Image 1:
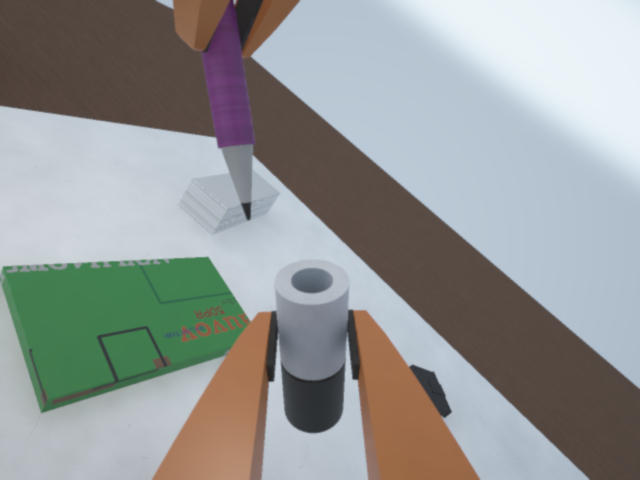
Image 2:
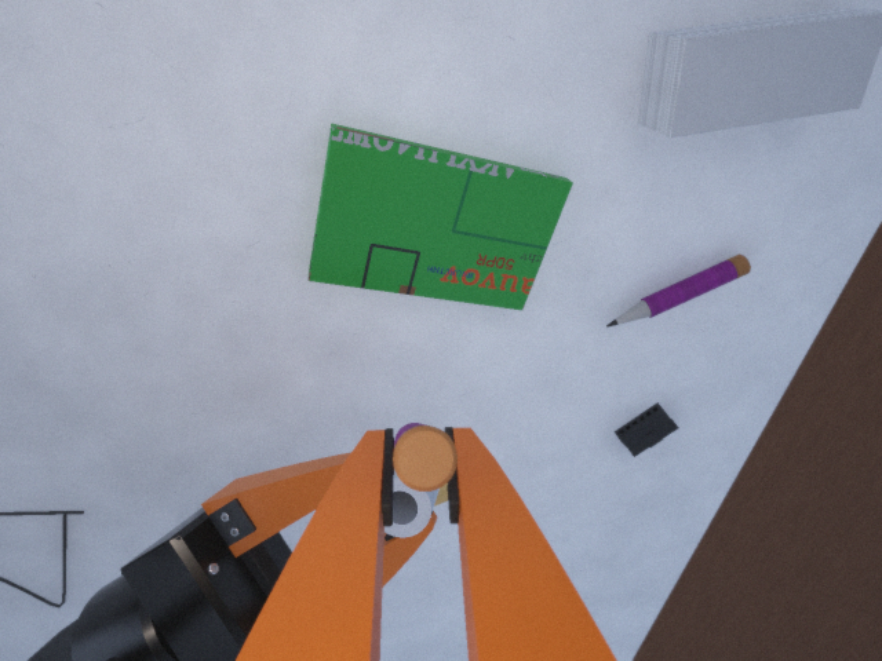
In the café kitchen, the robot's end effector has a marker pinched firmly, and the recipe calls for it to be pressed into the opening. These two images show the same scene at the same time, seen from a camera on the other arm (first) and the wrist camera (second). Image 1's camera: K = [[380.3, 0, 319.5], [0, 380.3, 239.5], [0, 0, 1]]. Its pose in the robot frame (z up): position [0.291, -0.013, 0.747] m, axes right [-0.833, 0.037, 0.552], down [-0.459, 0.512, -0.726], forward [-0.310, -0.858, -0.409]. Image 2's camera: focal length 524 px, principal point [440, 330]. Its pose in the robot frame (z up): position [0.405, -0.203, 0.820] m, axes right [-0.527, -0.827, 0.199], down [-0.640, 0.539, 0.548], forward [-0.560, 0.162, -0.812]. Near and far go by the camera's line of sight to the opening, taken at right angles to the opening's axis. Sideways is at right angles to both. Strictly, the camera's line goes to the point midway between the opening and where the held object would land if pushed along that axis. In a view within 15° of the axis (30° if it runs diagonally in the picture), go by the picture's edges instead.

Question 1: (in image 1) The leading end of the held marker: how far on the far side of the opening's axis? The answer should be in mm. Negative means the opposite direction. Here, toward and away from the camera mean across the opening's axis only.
26
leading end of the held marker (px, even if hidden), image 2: [412, 439]
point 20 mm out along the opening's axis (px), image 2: [389, 531]
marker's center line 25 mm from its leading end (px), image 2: [414, 442]
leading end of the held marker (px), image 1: [248, 220]
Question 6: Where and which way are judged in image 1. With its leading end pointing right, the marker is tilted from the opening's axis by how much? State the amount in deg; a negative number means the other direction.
4
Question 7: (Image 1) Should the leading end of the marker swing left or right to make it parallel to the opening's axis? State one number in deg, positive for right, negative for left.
-4
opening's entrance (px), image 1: [312, 280]
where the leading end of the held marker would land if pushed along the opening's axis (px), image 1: [251, 244]
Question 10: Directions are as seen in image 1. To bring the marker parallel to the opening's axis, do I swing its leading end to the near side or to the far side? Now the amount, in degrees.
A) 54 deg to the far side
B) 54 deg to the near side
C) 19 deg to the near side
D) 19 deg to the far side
D
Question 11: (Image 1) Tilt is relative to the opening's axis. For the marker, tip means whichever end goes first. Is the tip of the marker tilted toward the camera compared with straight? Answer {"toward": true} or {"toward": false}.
{"toward": true}
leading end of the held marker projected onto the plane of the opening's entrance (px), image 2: [417, 431]
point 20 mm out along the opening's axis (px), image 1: [311, 228]
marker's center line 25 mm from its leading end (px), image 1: [237, 152]
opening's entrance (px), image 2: [400, 507]
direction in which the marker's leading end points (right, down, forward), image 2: [-0.08, 0.16, 0.98]
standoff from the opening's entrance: 11 mm
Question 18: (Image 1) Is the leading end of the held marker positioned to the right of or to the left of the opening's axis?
left
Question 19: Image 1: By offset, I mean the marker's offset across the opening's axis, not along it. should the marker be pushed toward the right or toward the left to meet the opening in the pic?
toward the right
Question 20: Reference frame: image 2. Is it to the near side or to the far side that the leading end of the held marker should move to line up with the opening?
far side
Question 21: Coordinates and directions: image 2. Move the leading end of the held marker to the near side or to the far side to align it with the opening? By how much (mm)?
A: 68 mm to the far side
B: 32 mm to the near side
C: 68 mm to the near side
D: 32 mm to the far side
D
